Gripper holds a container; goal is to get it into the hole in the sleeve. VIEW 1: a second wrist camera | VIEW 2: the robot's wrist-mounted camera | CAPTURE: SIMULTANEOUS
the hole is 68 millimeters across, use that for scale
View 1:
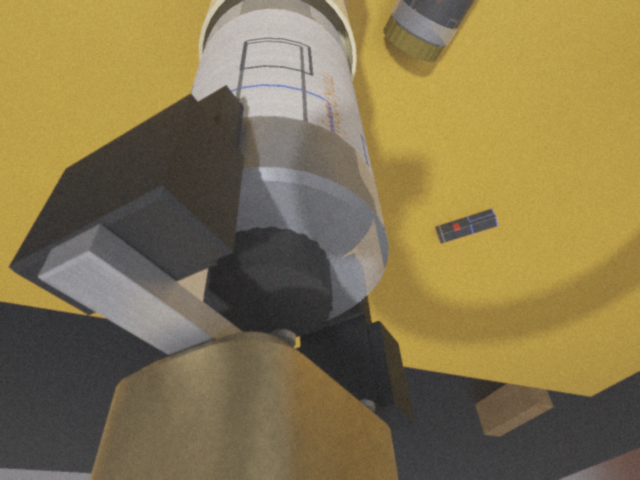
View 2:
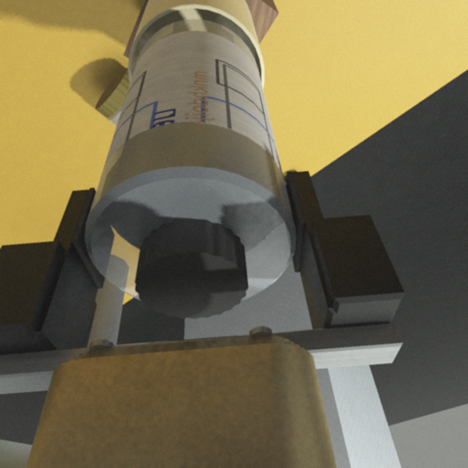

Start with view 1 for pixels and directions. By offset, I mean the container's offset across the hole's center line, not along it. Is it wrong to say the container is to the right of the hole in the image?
Yes
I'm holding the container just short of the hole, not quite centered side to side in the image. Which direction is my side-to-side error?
Leftward.
